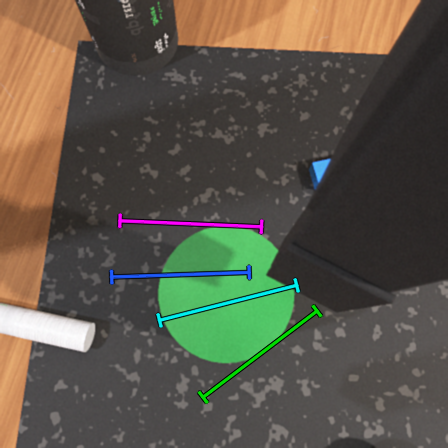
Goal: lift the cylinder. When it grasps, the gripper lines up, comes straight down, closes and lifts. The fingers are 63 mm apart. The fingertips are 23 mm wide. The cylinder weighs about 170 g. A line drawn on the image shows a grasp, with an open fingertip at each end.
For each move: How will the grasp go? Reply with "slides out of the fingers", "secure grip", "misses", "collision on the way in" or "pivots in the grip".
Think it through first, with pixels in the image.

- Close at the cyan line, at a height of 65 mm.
Open fingertips: (159, 320) and (296, 285)
Way in: clear.
The fingers overlap it by 34 mm from their tips.
Width at the pads: 49 mm
Once gripped, the pads press on it head-on.
Weight: about 170 g
Center of mass: (224, 301), 2 mm horizontally from the middle of where it's gripped
The pads can hold that.
Answer: secure grip
